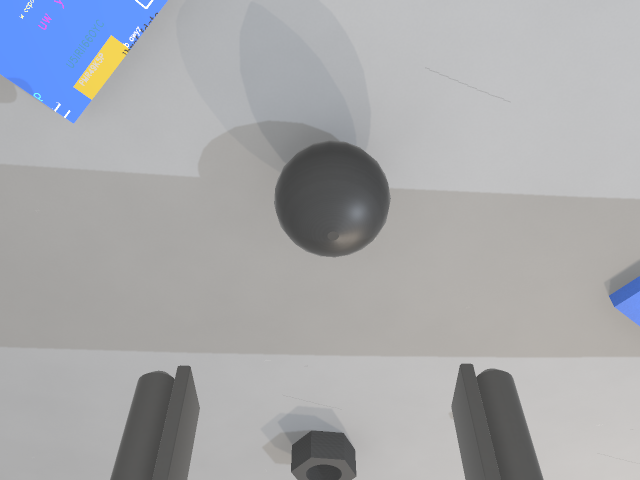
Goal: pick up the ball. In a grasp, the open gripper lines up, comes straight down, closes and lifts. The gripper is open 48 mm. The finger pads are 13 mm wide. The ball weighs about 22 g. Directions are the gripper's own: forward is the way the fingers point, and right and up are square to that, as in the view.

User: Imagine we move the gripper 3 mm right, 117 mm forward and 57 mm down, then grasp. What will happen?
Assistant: A finger catches its edge, and pushes it aside.

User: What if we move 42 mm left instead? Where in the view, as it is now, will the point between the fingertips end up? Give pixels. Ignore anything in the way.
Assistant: (96, 387)
